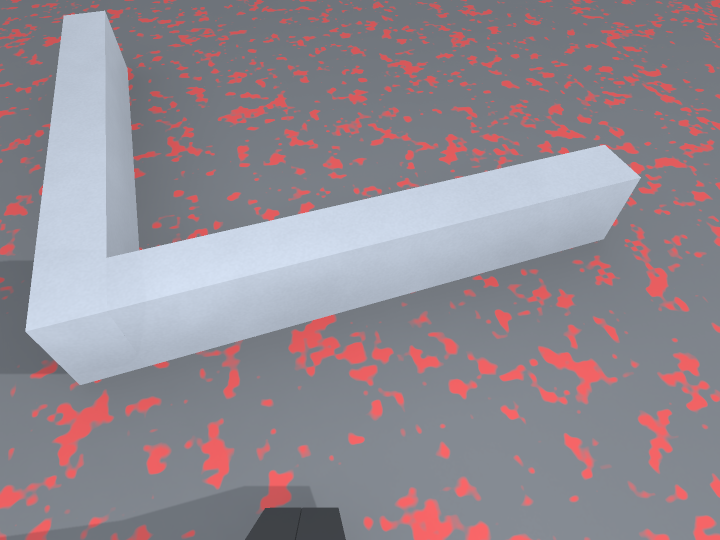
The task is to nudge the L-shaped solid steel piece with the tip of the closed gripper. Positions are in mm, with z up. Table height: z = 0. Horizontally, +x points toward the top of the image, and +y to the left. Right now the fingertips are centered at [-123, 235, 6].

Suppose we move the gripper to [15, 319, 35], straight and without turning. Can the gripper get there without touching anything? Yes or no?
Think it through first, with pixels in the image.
Path of the gripper's tip: [302, 528] to [75, 43]
Height above the table: 6 mm to 35 mm
After 48 mm, a finger hits the L-shaped solid steel piece at [177, 310].
Answer: No
